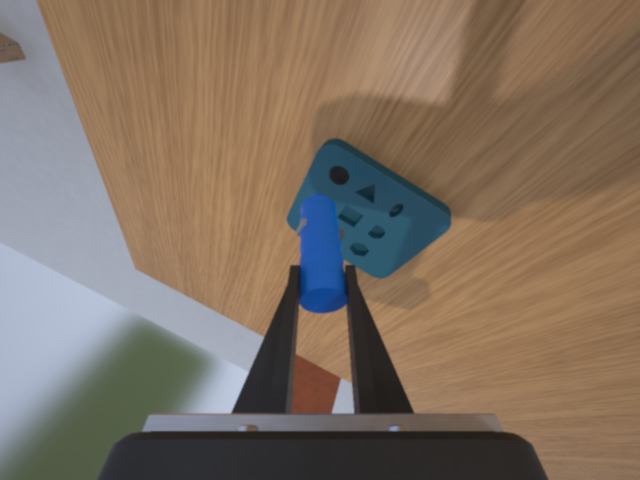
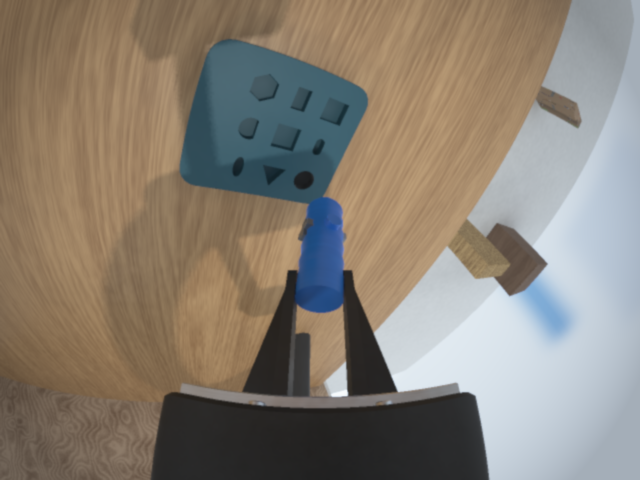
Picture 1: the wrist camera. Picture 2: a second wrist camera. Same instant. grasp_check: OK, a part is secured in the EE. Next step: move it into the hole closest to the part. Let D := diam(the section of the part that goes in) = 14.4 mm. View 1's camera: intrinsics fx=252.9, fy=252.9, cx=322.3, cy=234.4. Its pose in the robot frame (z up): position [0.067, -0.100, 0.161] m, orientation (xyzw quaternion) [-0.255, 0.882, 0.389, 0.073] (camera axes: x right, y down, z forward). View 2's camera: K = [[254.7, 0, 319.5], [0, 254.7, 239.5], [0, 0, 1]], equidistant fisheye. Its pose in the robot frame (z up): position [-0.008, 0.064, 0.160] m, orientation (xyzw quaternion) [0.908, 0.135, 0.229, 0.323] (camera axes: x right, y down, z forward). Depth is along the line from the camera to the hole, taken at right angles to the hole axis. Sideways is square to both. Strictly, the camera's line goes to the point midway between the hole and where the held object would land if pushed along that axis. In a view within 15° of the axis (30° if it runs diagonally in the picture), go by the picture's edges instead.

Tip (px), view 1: (317,203)
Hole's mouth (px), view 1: (338,175)
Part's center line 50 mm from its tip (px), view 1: (321,269)
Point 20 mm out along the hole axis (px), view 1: (330,191)
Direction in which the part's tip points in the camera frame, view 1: [-0.05, -0.70, 0.71]
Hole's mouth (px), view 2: (303,180)
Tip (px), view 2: (324,206)
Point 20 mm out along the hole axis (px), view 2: (312,195)
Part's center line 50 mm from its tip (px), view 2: (320,269)
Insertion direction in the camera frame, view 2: [-0.33, -0.65, 0.69]
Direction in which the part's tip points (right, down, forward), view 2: [0.05, -0.67, 0.74]
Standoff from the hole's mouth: 34.3 mm
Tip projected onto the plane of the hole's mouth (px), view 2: (308,179)
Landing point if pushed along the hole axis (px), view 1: (334,175)
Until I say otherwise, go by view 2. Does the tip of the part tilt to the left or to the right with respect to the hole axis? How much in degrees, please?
Right, 19.3°
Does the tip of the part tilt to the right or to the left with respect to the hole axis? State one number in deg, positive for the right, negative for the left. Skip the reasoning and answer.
+19.3
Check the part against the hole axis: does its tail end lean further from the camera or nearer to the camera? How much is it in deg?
Nearer, 10.9°
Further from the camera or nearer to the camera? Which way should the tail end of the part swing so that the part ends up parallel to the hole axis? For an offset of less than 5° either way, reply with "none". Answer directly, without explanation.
Further
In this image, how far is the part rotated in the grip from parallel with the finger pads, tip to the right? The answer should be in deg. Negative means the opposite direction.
+2.9
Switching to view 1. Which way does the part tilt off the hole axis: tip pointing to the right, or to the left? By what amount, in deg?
Left, 20.5°
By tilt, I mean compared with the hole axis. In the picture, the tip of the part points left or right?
left
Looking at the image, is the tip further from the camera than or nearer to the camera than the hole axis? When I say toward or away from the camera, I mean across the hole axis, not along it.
Further
